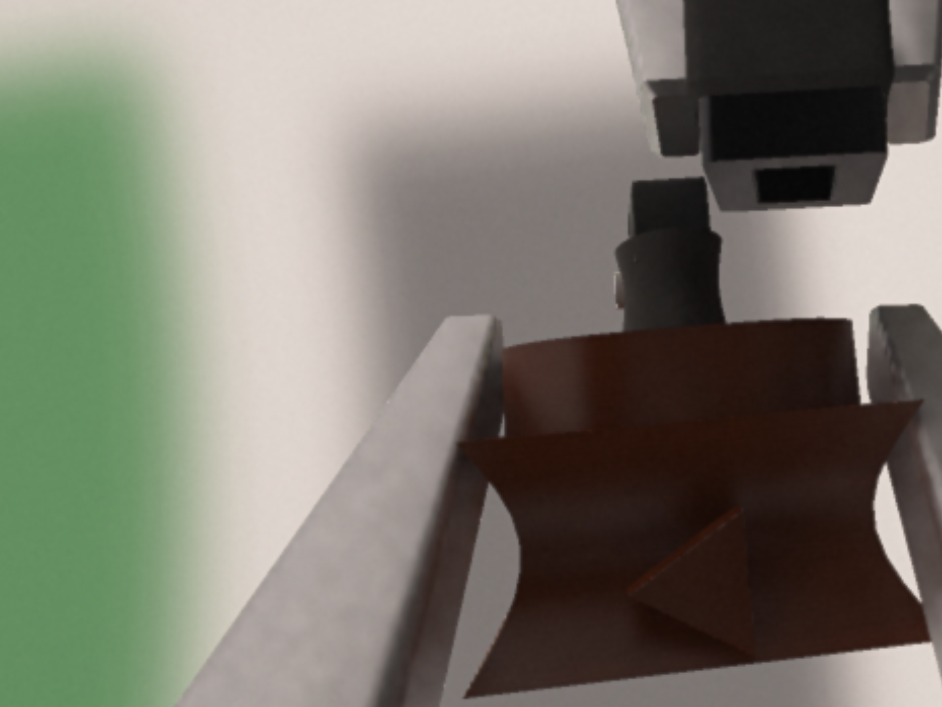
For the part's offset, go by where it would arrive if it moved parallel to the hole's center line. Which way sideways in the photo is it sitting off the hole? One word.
left
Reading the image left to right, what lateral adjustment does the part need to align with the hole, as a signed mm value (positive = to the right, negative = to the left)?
+17.4 mm
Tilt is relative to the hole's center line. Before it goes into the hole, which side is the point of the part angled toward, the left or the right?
It's angled toward the left.
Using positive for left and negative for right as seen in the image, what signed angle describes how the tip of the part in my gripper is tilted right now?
2°
